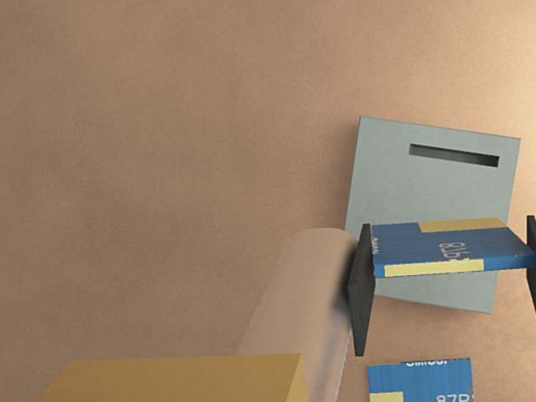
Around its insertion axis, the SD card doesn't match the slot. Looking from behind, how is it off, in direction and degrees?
Counter-clockwise by 11.7°
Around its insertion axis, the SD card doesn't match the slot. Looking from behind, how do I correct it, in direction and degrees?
Clockwise by 11.7°
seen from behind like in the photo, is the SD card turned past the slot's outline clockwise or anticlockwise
anticlockwise
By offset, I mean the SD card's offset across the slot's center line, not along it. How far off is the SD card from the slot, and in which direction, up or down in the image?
17.5 mm down
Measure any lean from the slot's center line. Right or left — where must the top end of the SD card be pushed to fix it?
It must be pushed to the left.
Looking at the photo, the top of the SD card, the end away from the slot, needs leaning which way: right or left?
left
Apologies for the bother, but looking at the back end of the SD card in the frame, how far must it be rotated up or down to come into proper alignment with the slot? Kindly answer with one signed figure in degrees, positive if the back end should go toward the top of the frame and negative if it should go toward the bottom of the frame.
+8.7°
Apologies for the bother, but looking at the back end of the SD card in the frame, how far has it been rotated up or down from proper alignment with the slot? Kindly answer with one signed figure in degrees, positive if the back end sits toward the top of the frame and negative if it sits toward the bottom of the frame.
-8.7°
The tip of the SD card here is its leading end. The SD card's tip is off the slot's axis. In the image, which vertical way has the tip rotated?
Up
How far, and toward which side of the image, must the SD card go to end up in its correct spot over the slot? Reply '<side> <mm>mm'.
right 2.7mm
